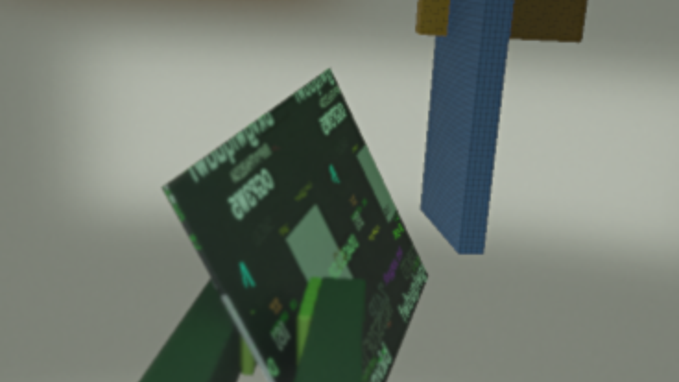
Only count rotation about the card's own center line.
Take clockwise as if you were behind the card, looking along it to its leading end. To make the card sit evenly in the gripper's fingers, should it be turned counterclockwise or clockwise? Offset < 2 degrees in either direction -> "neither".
clockwise
